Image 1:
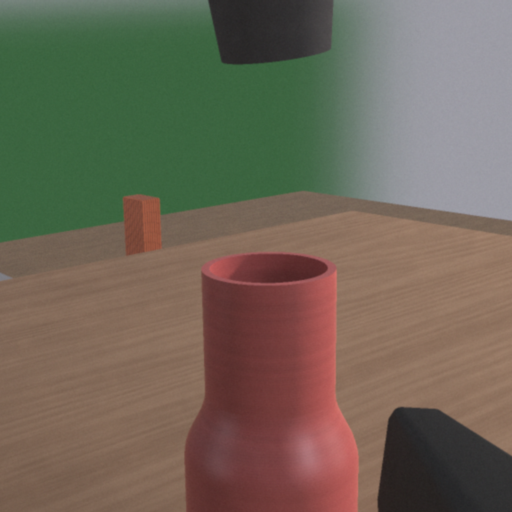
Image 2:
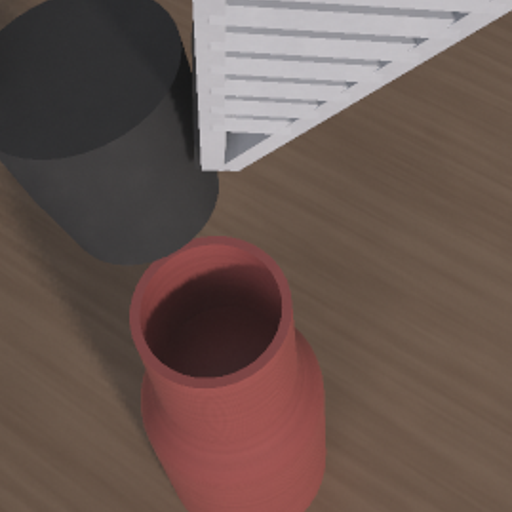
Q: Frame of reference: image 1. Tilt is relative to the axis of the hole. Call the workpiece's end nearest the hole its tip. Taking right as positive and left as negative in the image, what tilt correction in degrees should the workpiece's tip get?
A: -4°

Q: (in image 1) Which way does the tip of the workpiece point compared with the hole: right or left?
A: Right

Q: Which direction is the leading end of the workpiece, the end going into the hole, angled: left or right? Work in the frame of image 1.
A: right

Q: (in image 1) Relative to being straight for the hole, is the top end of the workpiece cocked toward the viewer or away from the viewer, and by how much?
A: Toward the viewer, 7°

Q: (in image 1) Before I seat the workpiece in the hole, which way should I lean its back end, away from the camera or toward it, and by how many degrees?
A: Away from the camera, by 7 degrees.

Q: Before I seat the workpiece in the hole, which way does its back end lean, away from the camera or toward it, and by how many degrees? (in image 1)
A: Toward the camera, by 7 degrees.

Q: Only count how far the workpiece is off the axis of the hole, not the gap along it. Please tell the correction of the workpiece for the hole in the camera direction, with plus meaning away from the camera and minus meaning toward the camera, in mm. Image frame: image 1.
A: +4.8 mm

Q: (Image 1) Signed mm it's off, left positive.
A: -1.8 mm

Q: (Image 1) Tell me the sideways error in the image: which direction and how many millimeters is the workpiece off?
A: Right, 1.8 mm
